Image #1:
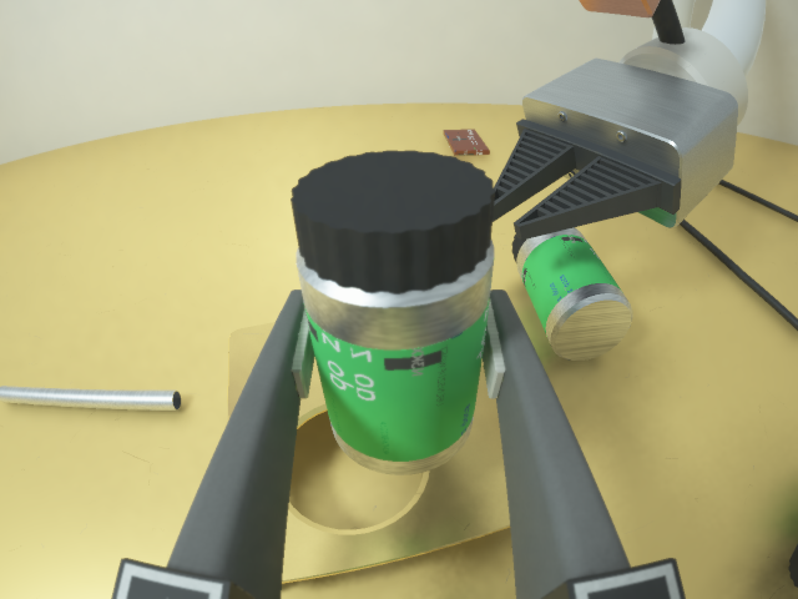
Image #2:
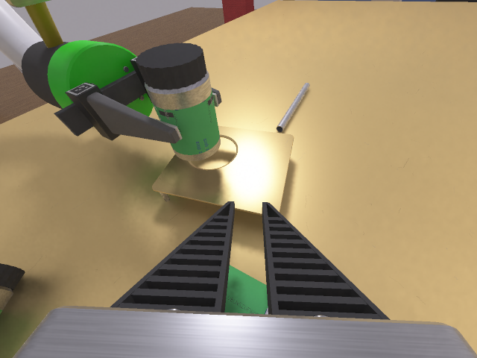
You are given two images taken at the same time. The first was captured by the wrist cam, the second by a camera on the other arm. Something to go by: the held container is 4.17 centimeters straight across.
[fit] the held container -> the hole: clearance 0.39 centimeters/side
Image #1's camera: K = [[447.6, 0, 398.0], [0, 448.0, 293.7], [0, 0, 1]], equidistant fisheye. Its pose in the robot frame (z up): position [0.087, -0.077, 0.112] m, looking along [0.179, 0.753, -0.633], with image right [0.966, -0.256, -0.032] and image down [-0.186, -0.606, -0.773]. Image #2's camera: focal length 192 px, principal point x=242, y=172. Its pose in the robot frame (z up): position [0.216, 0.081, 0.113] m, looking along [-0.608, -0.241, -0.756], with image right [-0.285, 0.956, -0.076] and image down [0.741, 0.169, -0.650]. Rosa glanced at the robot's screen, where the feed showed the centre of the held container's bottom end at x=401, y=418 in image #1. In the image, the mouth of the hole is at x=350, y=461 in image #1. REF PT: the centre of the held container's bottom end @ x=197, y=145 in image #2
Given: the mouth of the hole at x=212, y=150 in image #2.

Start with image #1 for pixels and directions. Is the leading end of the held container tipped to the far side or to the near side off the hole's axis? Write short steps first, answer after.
If it were straight, the held container would be seen about 35° from end-on
It's seen about 37° from end-on
Its rear end leans 37 - 35 = 2° to the far side, so its leading end points to the near side
So: Near side
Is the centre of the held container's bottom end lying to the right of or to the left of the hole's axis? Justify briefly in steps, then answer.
Leading end at x=401, y=418, hole at x=350, y=461
Gap along the axis ≈ 22.1 mm
Pushed straight in, it lands at x=403, y=455
Its miss has a component of 53.9 px right
Scale that way ≈ 2.99 px/mm
Offset = 53.9 / 2.99 = 18.0 mm
So: Right
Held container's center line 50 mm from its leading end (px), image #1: x=396, y=280
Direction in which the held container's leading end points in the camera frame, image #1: [0.03, 0.79, 0.61]
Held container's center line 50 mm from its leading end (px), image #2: x=181, y=91
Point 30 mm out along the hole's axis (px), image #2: x=206, y=126
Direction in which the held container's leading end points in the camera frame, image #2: [0.05, 0.64, 0.77]
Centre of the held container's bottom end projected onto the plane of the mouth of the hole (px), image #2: x=203, y=162
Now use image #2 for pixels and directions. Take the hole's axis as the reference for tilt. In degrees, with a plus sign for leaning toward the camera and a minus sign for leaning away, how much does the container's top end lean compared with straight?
+2°
